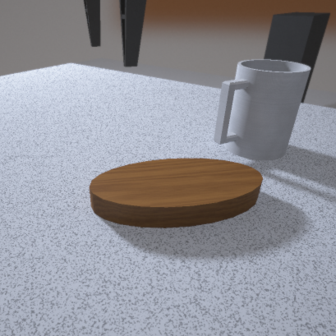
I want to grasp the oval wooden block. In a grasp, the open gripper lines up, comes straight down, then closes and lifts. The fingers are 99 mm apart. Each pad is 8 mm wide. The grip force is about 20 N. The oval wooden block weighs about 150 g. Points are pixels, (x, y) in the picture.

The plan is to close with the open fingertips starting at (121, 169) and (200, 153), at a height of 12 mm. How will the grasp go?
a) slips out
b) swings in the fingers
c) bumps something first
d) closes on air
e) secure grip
d
